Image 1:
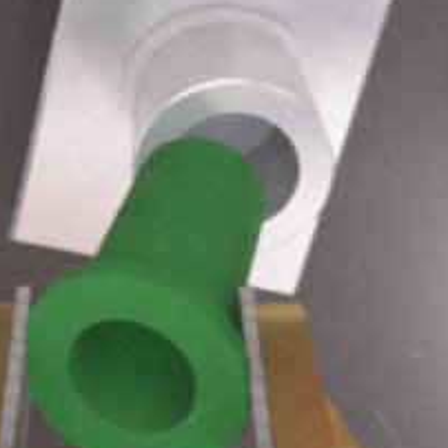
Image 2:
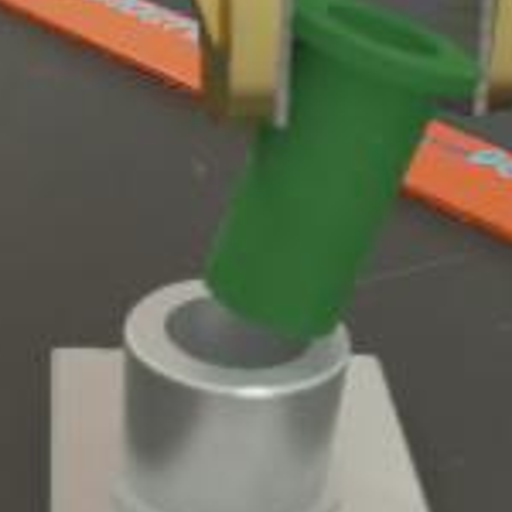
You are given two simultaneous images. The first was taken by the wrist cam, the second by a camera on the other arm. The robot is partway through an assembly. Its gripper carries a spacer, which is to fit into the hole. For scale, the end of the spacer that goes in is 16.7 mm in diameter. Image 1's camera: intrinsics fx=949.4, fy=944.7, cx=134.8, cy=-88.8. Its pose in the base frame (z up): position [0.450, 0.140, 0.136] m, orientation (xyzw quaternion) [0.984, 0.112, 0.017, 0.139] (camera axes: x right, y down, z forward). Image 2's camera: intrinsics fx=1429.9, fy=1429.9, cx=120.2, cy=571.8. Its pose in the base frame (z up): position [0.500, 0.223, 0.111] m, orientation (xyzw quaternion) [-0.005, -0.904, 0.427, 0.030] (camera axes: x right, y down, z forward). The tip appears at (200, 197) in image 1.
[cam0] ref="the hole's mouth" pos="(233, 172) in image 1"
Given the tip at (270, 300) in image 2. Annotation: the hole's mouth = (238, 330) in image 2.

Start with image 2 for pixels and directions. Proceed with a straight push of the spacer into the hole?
No. Tilt the spacer's back end 15° left and 6° towards the camera, pivoting on its tip. Shift the spacer 3 mm left and 3 mm towards the camera. Then guide it straight in.
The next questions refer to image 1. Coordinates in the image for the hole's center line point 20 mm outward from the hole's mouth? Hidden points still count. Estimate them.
(252, 273)
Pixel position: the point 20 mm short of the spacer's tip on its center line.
(161, 298)
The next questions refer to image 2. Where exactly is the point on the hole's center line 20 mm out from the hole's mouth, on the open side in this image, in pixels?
(257, 164)
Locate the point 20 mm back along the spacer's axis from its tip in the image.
(338, 136)
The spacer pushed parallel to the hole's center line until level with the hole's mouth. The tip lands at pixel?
(267, 318)
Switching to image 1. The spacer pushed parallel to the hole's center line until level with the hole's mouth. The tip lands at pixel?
(199, 186)
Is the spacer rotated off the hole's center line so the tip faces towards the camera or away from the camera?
away
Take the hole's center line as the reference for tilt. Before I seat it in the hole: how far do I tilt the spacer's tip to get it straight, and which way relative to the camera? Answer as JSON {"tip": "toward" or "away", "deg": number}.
{"tip": "toward", "deg": 3}
